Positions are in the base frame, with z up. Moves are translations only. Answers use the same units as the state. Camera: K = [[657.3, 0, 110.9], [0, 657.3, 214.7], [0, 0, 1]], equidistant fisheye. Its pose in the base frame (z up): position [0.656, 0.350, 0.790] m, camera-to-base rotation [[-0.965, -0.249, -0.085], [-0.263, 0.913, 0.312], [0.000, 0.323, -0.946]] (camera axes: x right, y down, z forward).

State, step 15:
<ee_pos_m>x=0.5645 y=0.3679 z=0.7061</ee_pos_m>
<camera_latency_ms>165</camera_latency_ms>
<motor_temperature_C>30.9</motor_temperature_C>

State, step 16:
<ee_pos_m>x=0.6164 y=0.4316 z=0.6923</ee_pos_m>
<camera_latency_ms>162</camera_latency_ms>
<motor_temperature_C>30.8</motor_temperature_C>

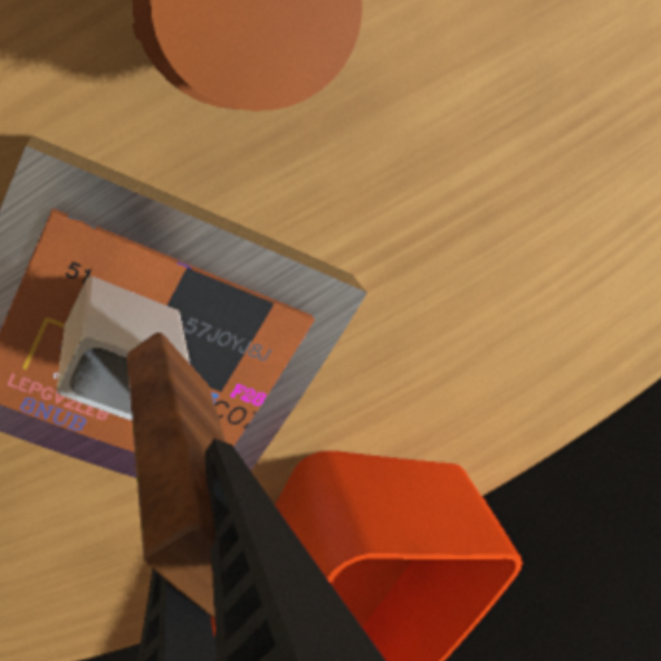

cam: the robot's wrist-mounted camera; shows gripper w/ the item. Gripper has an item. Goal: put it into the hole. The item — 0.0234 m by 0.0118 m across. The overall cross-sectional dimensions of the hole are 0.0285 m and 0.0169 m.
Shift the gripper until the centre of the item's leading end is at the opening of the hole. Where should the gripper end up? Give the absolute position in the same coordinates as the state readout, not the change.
x=0.6257 y=0.4416 z=0.6875
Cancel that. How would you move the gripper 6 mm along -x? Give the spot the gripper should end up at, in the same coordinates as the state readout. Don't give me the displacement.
x=0.6104 y=0.4316 z=0.6923
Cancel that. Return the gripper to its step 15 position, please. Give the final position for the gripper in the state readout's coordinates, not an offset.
x=0.5645 y=0.3679 z=0.7061
